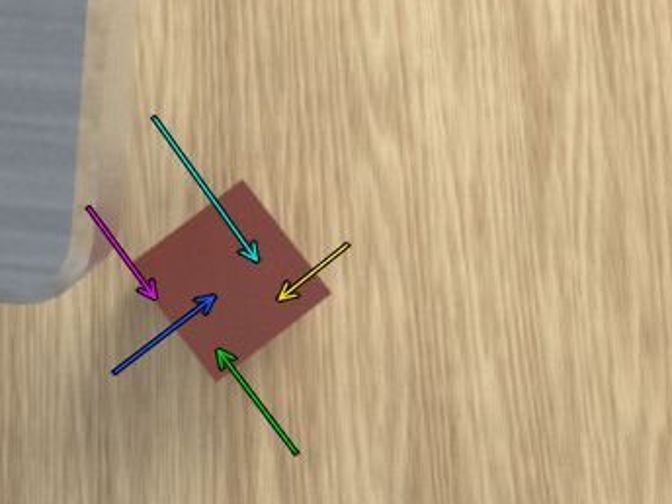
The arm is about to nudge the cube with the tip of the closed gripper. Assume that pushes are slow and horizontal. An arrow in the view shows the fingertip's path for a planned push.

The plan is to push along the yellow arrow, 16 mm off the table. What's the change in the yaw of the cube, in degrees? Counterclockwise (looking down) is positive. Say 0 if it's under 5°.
-20
